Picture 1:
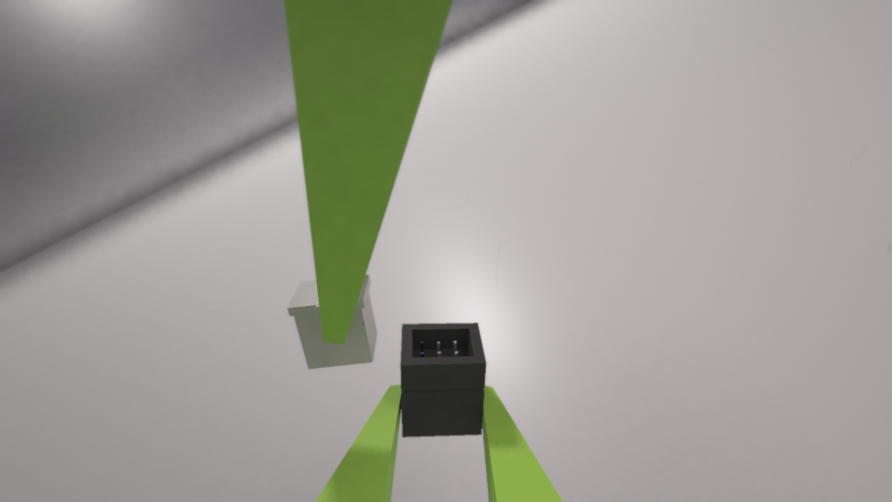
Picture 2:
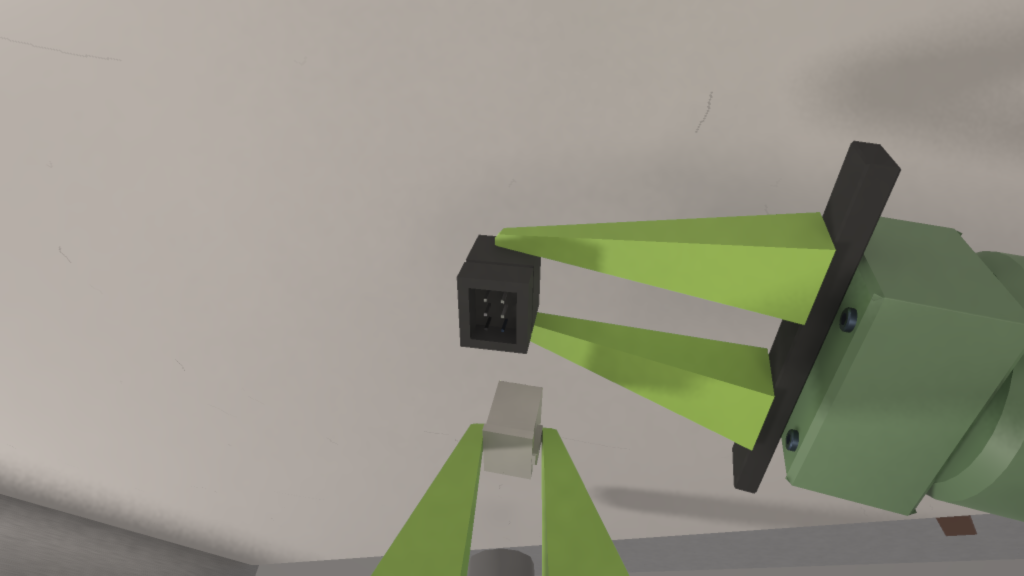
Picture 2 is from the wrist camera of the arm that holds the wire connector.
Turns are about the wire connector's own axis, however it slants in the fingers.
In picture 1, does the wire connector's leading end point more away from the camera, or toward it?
Away
